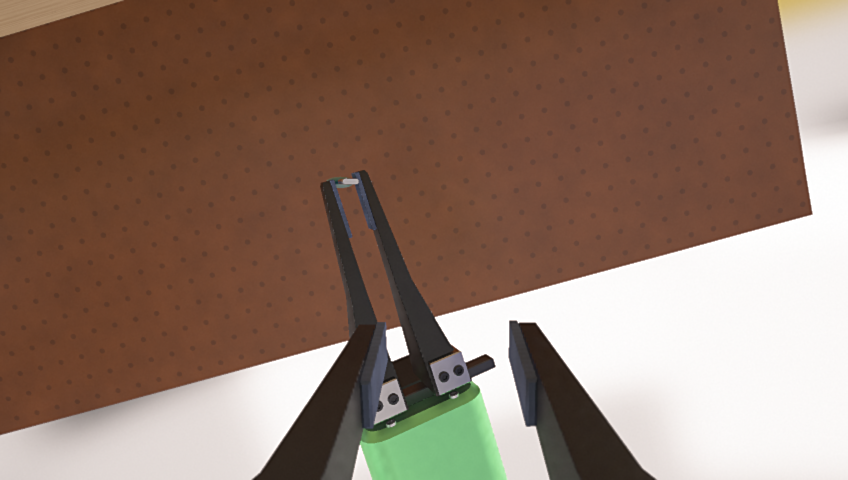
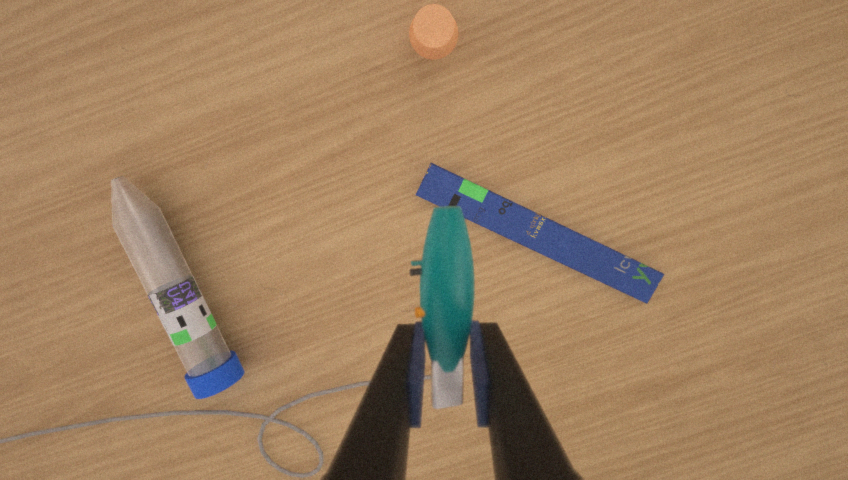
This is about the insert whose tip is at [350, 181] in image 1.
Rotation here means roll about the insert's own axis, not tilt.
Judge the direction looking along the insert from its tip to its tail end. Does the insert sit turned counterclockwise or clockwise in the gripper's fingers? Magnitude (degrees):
clockwise, 18°

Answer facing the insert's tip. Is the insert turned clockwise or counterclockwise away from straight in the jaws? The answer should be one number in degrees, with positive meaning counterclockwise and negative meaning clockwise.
-18
